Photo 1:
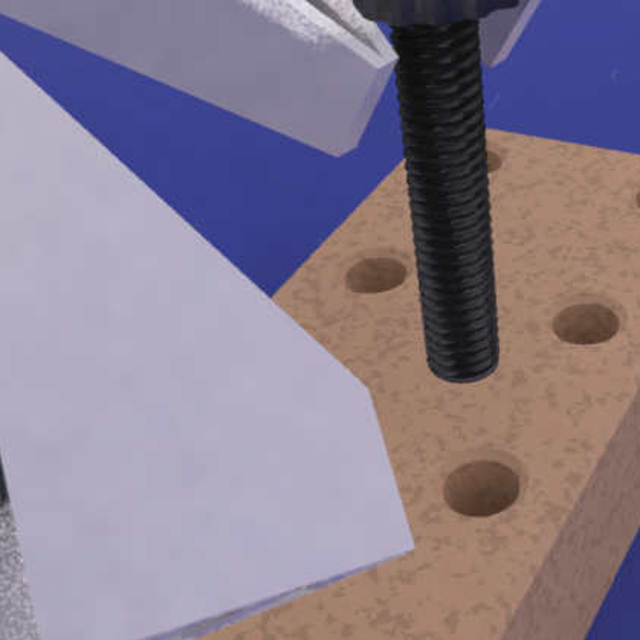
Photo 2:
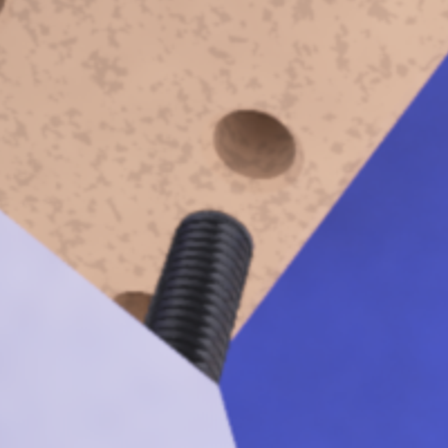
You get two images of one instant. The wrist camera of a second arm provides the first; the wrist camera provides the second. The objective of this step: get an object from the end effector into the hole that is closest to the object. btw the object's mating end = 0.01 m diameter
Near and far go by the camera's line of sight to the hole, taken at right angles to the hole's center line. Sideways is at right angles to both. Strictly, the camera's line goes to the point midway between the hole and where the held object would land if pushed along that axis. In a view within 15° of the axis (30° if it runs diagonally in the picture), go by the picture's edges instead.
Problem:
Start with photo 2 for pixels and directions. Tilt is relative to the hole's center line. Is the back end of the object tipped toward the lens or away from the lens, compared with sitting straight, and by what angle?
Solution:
Toward the lens, 2°

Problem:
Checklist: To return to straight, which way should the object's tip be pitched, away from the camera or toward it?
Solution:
The tip should be pitched 2° toward the camera.

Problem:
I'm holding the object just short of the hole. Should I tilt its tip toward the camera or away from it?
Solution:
Toward the camera.

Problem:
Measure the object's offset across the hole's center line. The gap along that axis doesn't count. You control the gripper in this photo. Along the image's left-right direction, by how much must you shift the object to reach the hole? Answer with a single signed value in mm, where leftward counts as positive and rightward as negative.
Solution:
-1 mm

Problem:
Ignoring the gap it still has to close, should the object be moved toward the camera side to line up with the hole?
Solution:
No

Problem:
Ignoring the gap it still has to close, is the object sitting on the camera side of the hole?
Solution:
Yes

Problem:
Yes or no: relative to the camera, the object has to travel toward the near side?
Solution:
No
